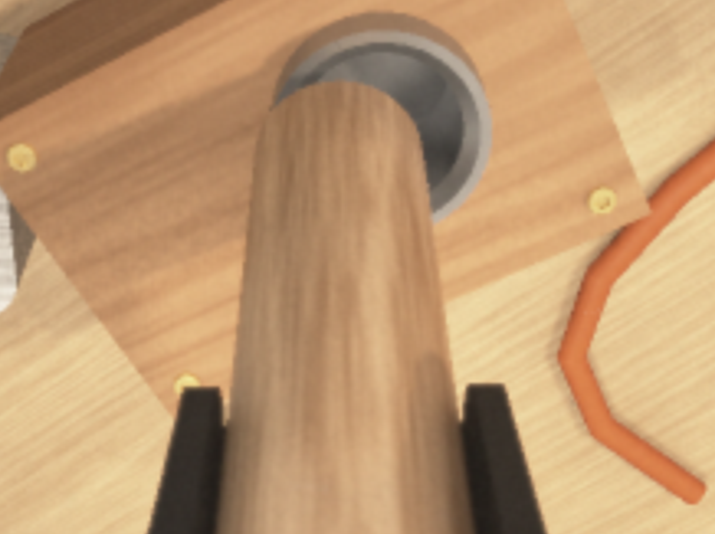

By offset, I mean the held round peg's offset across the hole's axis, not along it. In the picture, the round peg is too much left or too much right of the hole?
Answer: Too much left
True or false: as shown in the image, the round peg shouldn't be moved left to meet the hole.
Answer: True
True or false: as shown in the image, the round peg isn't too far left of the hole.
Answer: False
